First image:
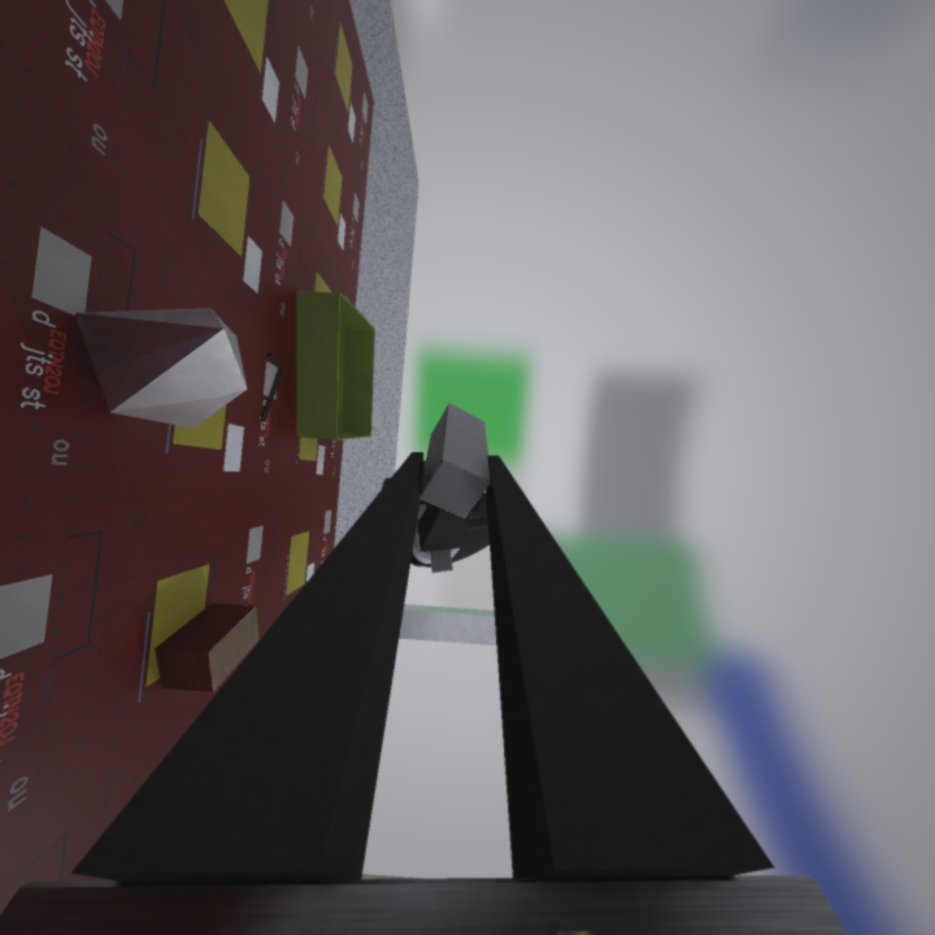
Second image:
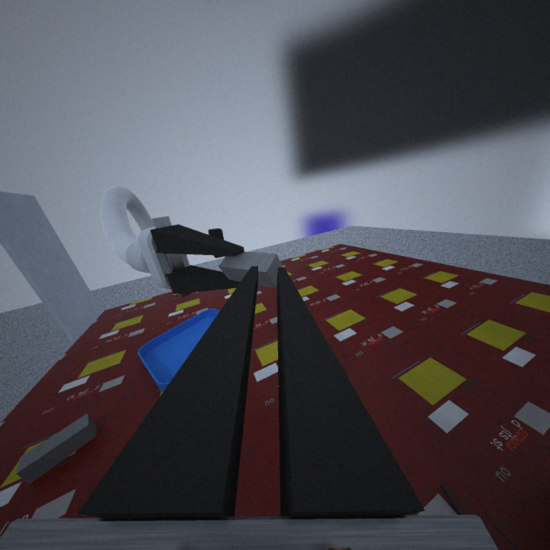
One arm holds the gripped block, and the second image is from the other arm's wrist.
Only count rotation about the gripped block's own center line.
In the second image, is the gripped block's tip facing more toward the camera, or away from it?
toward
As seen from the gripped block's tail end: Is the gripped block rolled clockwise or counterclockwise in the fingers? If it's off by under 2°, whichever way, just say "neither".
clockwise
